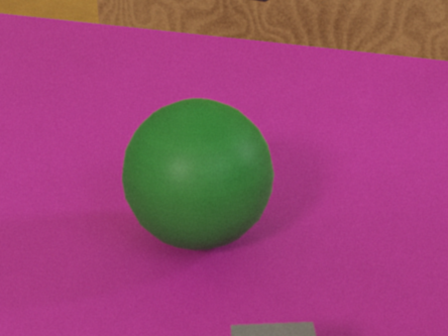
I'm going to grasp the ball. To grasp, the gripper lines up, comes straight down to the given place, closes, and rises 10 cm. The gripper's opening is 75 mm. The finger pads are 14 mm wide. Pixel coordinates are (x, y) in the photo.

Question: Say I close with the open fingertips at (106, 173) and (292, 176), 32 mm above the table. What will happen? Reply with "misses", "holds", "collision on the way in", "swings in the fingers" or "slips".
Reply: holds
